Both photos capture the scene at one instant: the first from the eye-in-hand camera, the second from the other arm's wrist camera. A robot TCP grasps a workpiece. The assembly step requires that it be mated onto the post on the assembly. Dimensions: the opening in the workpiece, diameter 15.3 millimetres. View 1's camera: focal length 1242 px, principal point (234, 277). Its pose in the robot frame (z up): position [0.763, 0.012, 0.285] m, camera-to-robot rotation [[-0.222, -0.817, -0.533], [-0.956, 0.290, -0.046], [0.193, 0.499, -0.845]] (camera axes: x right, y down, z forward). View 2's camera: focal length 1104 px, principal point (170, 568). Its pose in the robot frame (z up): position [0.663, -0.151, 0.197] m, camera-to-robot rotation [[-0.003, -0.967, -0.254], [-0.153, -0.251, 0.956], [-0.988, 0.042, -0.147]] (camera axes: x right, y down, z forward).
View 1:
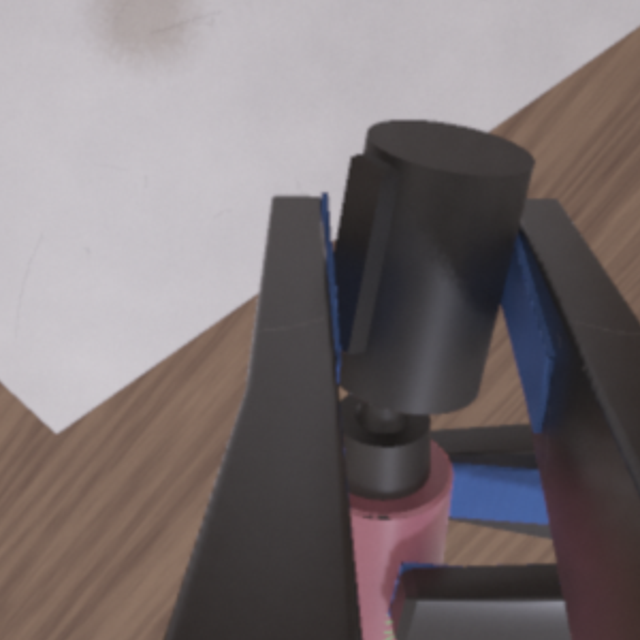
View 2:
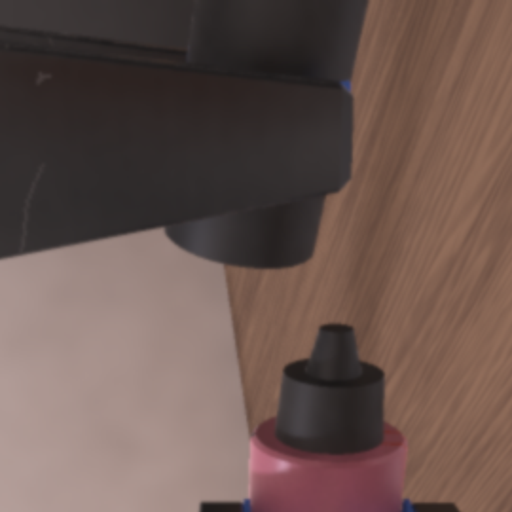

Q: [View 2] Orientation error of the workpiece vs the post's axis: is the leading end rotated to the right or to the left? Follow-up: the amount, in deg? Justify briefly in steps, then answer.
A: Leading end at (238, 241)
20 mm back along its center line: (268, 70)
If it were straight, that would be at (243, 65)
The difference has a component of 25.9 px to the right
At about 8.68 px/mm, that's 25.9 / 8.68 = 3.0 mm
Its rear end leans asin(3.0 / 20) = 9° that way, so its leading end points to the left
So: 9 degrees left
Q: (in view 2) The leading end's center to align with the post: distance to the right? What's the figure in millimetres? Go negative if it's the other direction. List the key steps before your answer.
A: Leading end at (238, 241), post at (336, 327)
Gap along the axis ≈ 10.8 mm
Pushed straight on, it lands at (236, 326)
Its miss has a component of 100.5 px to the left
Scale that way ≈ 7.78 px/mm
Offset = 100.5 / 7.78 = 12.9 mm
So: 12.9
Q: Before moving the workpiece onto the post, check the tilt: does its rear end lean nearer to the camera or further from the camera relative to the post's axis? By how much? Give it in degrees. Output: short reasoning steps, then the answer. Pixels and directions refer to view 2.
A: If it were straight, the workpiece would be seen about 79° from end-on
It's seen about 72° from end-on
Its rear end leans 79 - 72 = 7° nearer to the camera, so its leading end points further from the camera
So: 7 degrees nearer
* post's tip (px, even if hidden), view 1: (384, 382)
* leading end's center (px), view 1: (401, 375)
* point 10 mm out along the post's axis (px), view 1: (389, 321)
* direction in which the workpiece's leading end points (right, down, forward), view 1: [-0.13, 0.91, 0.40]
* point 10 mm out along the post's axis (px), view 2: (342, 248)
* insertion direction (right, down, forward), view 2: [0.00, 0.89, 0.46]
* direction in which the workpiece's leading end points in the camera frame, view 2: [-0.14, 0.81, 0.58]
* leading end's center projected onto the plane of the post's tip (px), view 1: (395, 444)
